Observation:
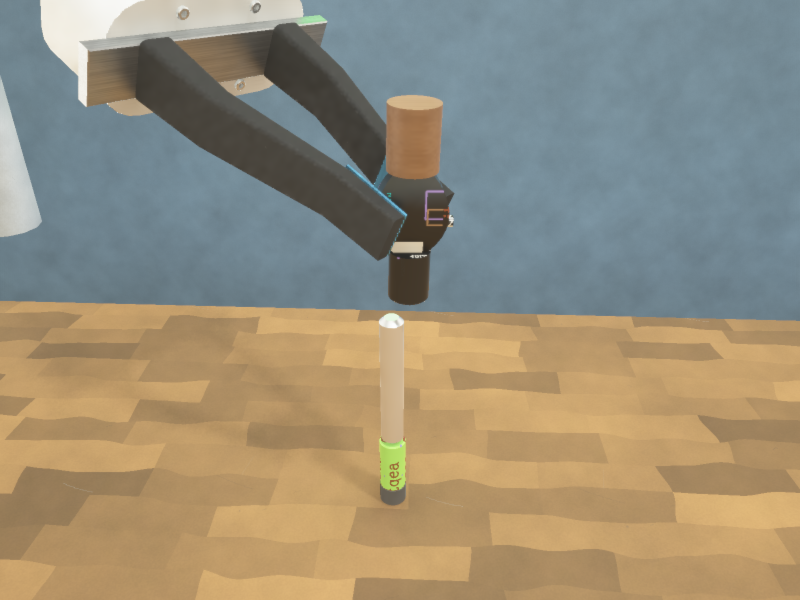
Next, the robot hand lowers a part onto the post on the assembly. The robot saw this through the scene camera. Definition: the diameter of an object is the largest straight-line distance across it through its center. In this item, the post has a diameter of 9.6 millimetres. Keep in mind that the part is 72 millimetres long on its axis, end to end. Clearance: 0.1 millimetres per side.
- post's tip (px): [391, 317]
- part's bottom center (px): [408, 294]
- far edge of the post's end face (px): [391, 313]
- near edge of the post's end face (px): [391, 320]
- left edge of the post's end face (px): [383, 317]
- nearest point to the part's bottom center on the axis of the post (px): [391, 296]
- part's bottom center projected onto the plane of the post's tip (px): [408, 315]

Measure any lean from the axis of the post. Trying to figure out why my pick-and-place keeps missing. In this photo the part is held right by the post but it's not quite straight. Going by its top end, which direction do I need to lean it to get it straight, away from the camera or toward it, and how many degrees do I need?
Away from the camera, 3°

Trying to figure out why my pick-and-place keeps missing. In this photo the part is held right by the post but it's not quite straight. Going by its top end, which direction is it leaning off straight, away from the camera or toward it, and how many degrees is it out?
Toward the camera, 3°

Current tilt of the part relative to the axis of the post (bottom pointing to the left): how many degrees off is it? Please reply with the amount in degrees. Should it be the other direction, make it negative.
+1
